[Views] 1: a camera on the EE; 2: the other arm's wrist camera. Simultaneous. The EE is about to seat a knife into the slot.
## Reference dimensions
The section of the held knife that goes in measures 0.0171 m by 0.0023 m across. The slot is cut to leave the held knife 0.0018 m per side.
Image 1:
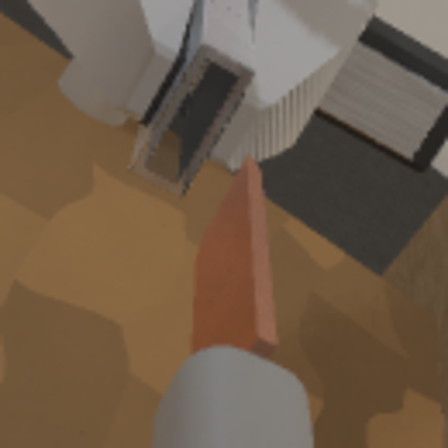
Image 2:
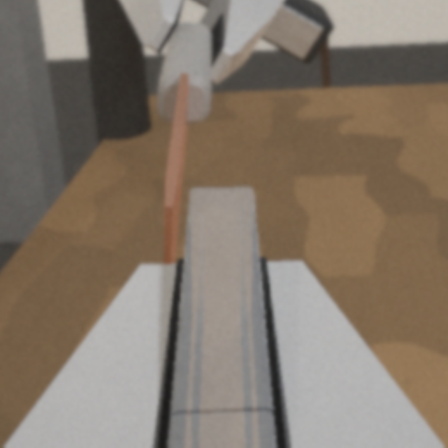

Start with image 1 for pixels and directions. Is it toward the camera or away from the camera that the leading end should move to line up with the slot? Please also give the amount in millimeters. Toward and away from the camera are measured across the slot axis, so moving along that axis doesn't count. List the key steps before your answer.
Image 1: leading end at (227, 198), slot at (191, 122)
Image 2: leading end at (167, 245), slot at (221, 252)
Let g be the gap along the axis, d the offset away from image 1's camera, and s the offset to the right in image 1
s ≈ 6.1 mm
In image 1 it looks 11.1 mm out along the axis: 0.27 g + 0.96 d - 0.05 s = 11.1
In image 2 it looks 1.4 mm out along the axis: 0.61 g - 0.71 d + 0.36 s = 1.4
Solving: g = 9.4 mm, d = 9.2 mm
=> toward, 9.2 mm
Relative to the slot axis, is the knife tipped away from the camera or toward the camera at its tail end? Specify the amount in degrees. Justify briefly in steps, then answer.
If it were straight, the knife would be seen about 19° from end-on
It's seen about 20° from end-on
Its tail end leans 20 - 19 = 1° away from the camera, so its leading end points toward the camera
=> away, 1°
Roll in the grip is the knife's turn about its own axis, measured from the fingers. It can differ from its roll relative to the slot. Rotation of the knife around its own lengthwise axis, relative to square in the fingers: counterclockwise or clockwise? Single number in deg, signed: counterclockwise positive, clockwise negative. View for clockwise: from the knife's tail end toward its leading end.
-27
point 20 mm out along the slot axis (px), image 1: (188, 160)
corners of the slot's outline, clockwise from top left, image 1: (207, 58), (240, 76), (176, 185), (143, 168)
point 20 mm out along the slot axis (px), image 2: (221, 186)
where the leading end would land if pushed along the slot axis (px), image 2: (163, 282)
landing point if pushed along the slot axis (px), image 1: (227, 179)
